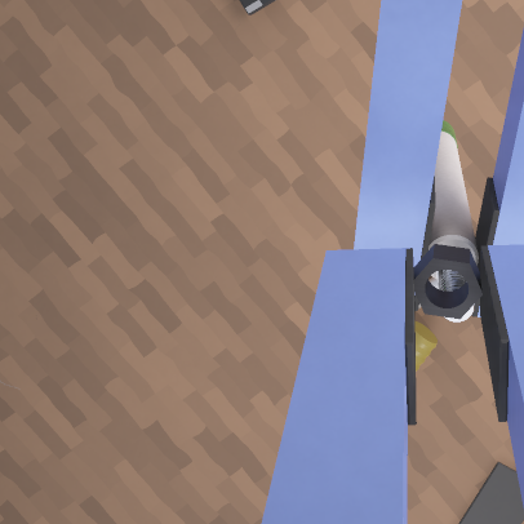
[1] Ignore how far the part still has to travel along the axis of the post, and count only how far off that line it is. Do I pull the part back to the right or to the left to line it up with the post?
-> right
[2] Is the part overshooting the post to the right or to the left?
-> left
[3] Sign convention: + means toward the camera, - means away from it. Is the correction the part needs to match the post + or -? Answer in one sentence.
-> The correction is -.
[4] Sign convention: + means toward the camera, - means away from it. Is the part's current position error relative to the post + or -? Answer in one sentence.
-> The error is +.
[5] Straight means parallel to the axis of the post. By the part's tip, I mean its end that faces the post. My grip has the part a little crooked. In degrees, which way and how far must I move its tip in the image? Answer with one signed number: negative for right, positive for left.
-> 5°
